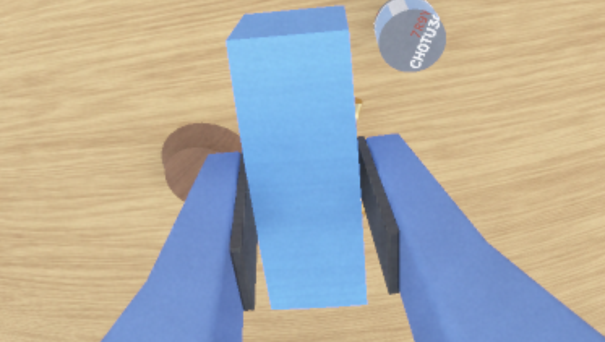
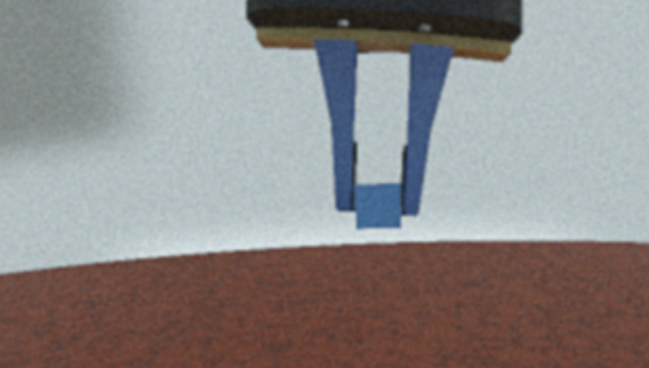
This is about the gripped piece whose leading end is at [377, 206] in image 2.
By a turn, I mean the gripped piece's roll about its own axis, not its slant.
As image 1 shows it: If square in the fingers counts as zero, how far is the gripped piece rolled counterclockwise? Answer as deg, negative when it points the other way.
-5

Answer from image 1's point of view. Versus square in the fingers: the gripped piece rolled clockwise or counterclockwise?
clockwise

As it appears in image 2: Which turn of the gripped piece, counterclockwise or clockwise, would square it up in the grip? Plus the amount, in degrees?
5° clockwise

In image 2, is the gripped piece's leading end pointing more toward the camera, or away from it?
toward

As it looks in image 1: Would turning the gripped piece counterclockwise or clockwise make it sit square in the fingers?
counterclockwise
